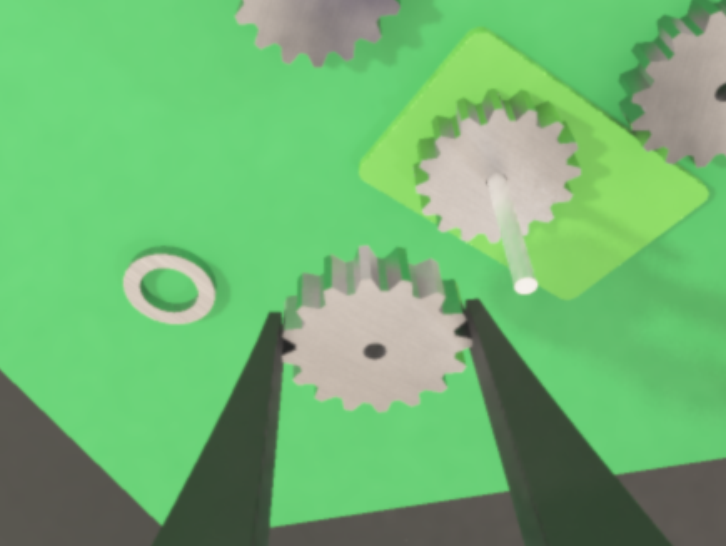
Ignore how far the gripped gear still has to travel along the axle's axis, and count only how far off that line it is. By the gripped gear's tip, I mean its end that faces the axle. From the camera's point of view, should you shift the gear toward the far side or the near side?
The near side

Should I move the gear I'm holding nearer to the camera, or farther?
I should move it nearer.

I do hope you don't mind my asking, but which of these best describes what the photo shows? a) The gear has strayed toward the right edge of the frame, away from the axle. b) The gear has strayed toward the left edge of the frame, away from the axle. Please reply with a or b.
b

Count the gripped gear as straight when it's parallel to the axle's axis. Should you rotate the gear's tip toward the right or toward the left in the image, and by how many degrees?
Toward the right, 2°

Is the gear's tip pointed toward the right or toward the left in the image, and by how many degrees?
Toward the left, 2°

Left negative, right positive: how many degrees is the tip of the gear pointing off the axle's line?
-2°
